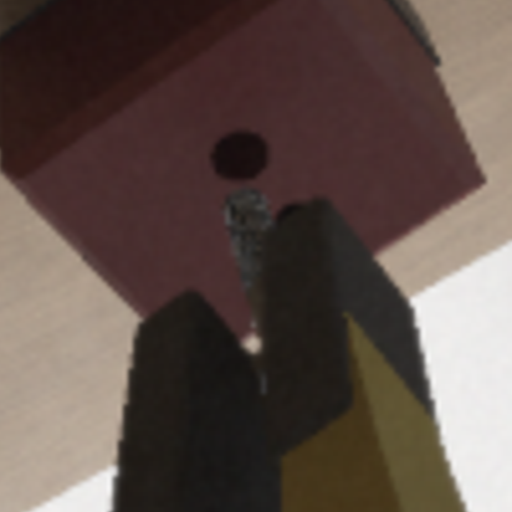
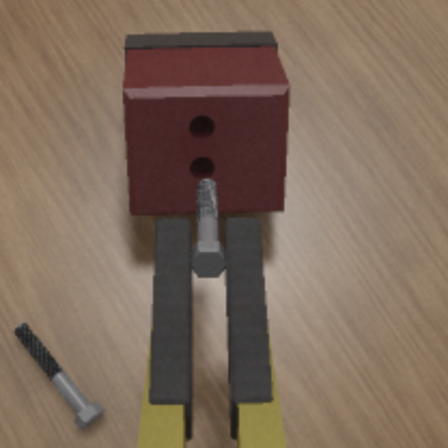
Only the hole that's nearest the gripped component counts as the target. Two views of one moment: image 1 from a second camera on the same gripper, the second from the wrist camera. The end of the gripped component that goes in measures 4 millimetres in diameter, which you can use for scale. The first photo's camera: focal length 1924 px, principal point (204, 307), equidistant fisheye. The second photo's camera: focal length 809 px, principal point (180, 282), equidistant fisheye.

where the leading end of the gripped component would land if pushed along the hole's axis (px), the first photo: (234, 159)
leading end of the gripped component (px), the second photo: (207, 186)
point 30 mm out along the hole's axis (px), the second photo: (209, 243)
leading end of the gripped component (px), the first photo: (244, 206)
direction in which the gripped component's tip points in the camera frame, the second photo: [0.02, -0.59, 0.81]
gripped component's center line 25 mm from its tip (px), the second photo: (208, 255)
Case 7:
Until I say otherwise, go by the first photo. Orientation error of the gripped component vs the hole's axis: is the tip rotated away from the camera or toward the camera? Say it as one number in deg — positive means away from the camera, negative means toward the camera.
+2
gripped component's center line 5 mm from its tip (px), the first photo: (253, 235)
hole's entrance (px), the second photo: (202, 168)
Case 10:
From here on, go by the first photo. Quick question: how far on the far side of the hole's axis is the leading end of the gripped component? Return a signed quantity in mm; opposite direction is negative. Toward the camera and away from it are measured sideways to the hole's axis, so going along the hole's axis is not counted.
+0.1
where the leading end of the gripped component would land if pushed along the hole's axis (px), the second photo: (205, 168)
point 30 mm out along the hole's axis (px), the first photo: (285, 349)
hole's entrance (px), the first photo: (240, 156)
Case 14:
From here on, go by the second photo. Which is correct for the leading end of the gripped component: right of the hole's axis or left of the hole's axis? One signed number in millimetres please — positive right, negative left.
+0.6
